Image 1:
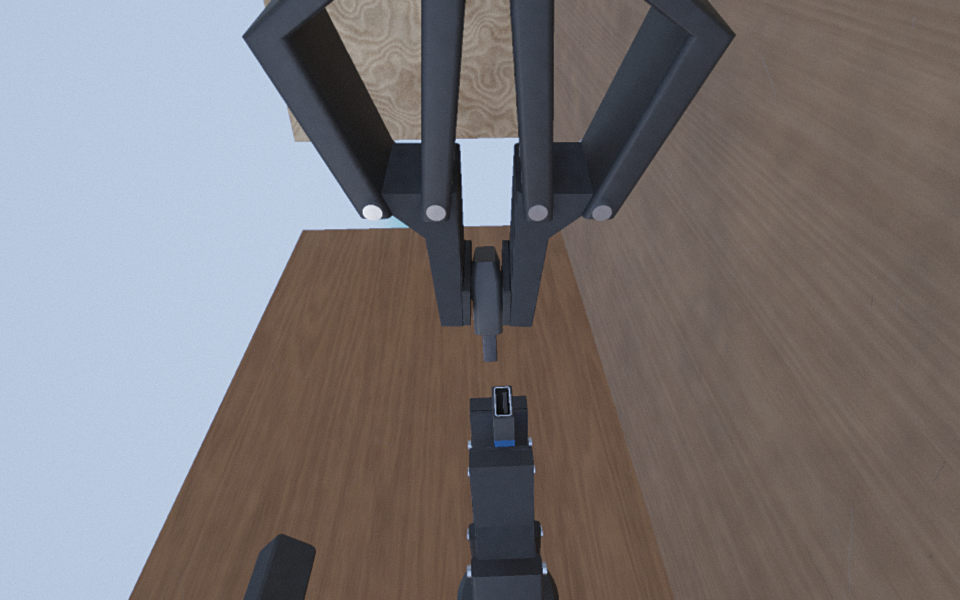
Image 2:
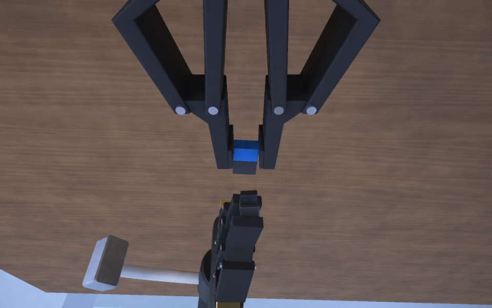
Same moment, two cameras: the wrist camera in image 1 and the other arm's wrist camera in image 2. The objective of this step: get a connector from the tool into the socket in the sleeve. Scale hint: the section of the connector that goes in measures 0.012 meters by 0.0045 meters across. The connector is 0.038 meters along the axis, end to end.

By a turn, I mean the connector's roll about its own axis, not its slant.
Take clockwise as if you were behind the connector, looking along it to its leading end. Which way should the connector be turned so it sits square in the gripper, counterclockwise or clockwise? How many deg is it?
0°
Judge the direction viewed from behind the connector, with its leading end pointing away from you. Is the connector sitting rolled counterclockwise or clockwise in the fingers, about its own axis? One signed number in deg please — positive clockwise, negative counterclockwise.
0
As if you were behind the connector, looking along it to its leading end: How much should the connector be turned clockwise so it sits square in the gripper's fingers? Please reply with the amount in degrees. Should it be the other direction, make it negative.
0
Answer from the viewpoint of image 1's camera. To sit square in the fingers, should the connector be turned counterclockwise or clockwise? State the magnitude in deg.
0°
